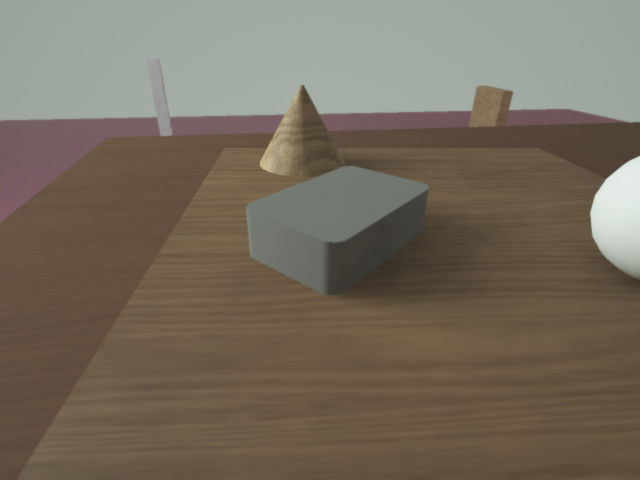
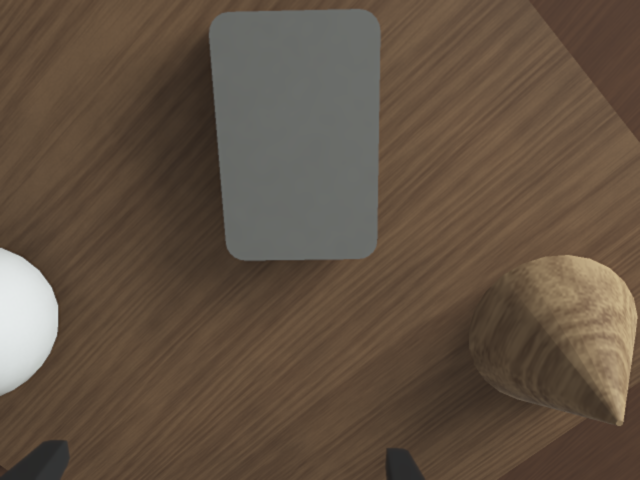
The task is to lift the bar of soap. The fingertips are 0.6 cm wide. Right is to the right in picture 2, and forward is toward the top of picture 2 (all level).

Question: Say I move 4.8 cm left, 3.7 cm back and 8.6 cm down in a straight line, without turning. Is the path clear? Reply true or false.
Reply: true
